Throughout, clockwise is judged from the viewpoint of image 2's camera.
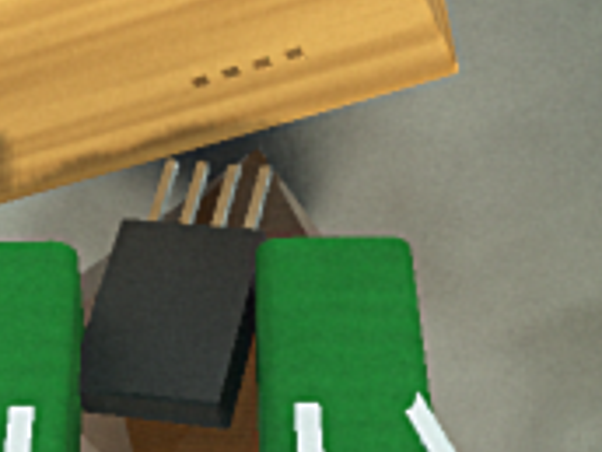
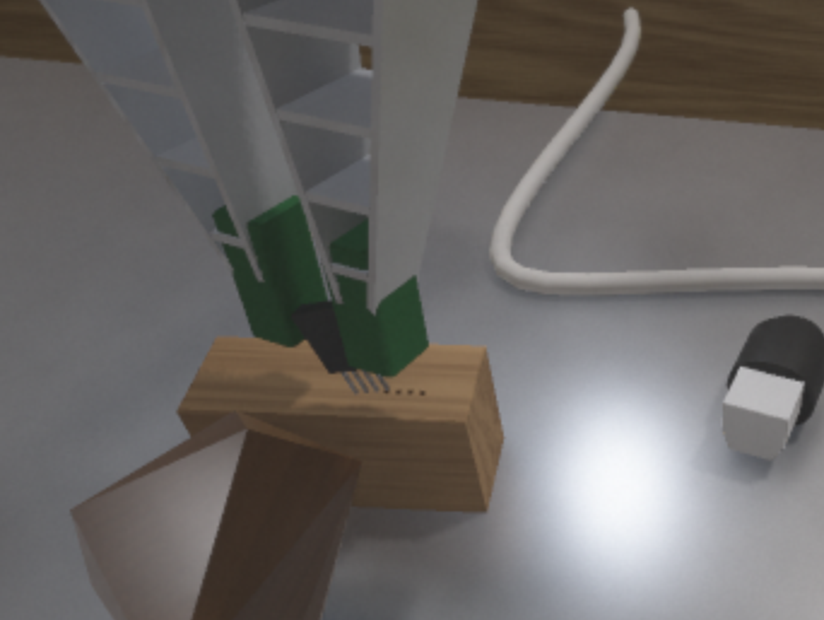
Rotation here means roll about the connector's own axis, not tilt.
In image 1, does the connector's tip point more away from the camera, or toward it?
Away
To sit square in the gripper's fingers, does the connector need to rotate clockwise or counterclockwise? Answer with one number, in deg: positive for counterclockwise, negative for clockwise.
-13
